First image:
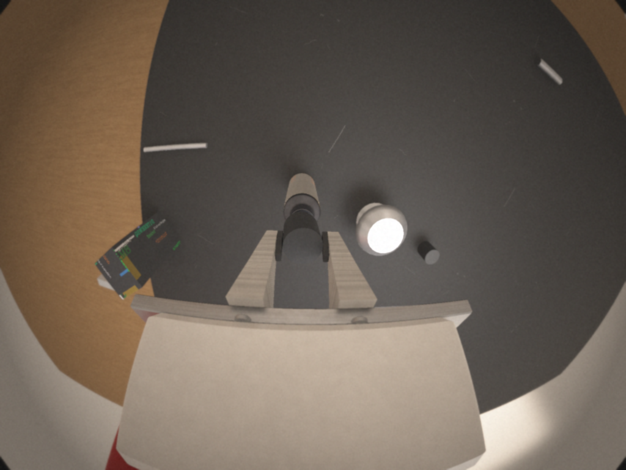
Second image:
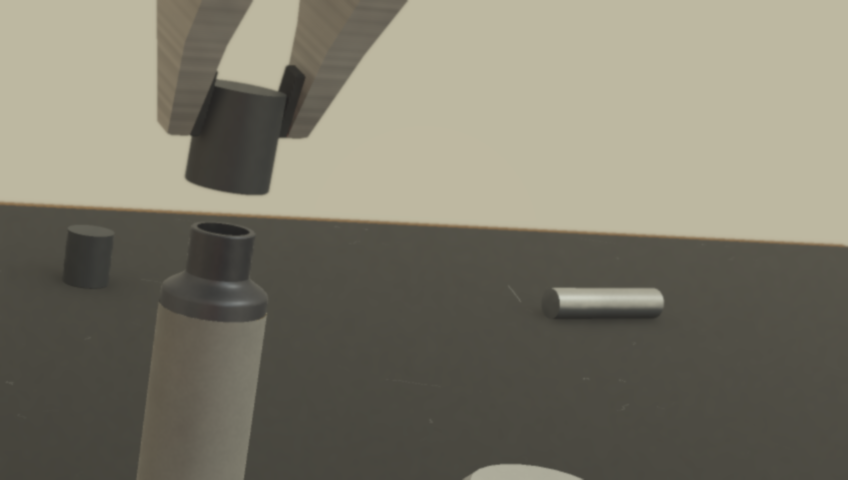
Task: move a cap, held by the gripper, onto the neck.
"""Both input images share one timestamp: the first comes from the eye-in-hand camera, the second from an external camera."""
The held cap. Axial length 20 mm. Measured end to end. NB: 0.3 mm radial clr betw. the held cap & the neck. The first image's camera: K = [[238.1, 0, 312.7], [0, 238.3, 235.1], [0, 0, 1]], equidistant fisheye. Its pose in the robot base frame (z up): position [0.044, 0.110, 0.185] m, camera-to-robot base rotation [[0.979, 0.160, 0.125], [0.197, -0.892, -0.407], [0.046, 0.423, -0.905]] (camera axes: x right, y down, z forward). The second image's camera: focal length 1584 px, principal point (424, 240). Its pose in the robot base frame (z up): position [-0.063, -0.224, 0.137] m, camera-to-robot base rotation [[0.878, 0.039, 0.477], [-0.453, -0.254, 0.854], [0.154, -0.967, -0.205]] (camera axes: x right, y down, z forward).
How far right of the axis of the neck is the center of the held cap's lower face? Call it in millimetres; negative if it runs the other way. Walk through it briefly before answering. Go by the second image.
Leading end at (226, 185), neck at (223, 229)
Gap along the axis ≈ 8.9 mm
Pushed straight on, it lands at (220, 229)
Its miss has a component of 2.5 px left
Scale that way ≈ 5.06 px/mm
Offset = 2.5 / 5.06 = 0.5 mm
Answer: -0.5
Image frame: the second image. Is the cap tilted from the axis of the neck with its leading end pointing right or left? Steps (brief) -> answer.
Leading end at (226, 185)
10 mm back along its center line: (235, 136)
If it were straight, that would be at (233, 136)
The difference has a component of 2.1 px right
At about 5.12 px/mm, that's 2.1 / 5.12 = 0.4 mm
Its back end leans asin(0.4 / 10) = 2° that way, so its leading end points left
Answer: left
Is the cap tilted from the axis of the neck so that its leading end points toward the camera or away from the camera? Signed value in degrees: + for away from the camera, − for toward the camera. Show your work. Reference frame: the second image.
Leading end at (226, 185)
10 mm back along its center line: (235, 136)
If it were straight, that would be at (233, 136)
The difference has a component of 0.2 px away from the camera
At about 0.81 px/mm, that's 0.2 / 0.81 = 0.2 mm
Its back end leans asin(0.2 / 10) = 1° that way, so its leading end points toward the camera
Answer: -1
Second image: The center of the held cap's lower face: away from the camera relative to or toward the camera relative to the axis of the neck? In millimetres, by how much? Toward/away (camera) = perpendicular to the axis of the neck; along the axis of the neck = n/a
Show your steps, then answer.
The second image: leading end at (226, 185), neck at (223, 229)
The first image: leading end at (300, 227), neck at (302, 220)
Let g be the gap along the axis, d the offset away from the second image's camera, and s the offset to the right in the second image
s ≈ -0.5 mm
In the second image it looks 8.6 mm out along the axis: 0.98 g + 0.22 d = 8.6
In the first image it looks 3.4 mm out along the axis: 0.37 g - 0.78 d + 0.5 s = 3.4
Solving: g = 8.9 mm, d = -0.5 mm
Answer: toward, 0.5 mm
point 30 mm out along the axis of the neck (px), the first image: (302, 247)
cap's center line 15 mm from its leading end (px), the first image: (302, 241)
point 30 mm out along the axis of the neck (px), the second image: (243, 80)
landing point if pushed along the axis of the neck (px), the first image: (300, 221)
